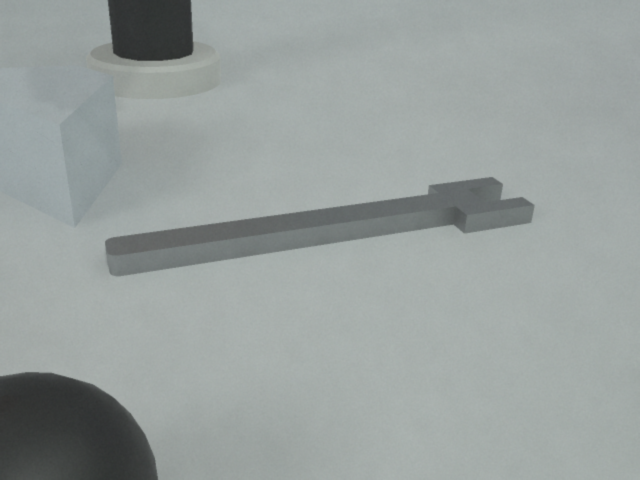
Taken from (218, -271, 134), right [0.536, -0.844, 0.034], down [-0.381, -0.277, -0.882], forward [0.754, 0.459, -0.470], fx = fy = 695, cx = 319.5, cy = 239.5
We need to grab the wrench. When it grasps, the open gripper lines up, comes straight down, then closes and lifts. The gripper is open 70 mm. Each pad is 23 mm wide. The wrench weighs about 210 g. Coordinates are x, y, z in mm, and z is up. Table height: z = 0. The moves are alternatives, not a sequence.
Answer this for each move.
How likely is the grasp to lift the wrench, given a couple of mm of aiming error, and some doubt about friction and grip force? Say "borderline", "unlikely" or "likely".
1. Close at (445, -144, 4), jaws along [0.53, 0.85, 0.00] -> likely
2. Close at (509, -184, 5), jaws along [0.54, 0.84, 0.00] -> likely
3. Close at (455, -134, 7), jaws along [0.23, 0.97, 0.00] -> borderline
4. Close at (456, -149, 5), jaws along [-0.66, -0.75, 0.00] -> likely
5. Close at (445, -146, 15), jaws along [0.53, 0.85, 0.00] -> unlikely
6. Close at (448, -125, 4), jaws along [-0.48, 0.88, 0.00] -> unlikely
